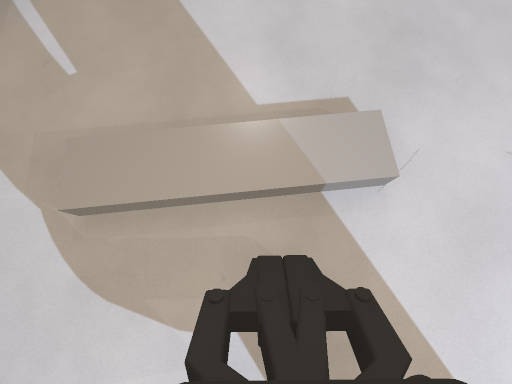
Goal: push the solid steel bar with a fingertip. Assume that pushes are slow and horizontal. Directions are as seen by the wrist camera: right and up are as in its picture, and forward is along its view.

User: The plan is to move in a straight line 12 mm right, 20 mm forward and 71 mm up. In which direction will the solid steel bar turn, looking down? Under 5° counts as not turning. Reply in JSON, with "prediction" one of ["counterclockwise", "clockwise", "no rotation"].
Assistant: {"prediction": "counterclockwise"}

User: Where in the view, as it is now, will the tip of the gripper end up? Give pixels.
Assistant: [302, 101]
